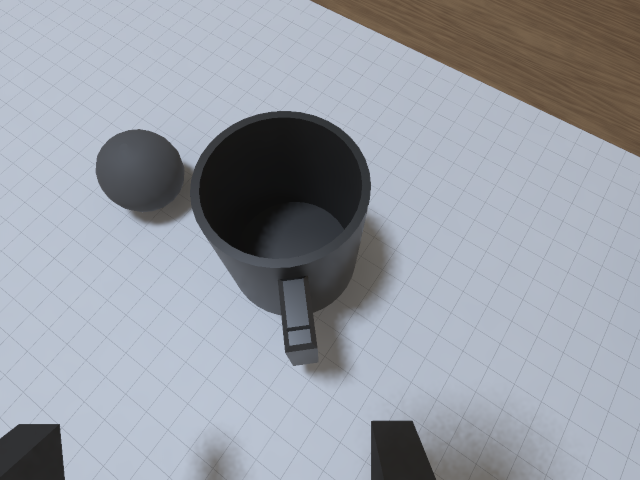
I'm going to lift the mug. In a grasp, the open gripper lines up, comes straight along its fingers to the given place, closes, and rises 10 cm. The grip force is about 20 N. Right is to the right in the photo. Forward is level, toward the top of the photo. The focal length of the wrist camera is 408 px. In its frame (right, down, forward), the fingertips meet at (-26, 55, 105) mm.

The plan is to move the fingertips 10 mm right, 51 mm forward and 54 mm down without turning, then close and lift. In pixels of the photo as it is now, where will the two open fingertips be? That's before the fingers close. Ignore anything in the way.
(190, 309) and (374, 307)

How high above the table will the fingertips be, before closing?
46 mm

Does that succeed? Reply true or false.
true
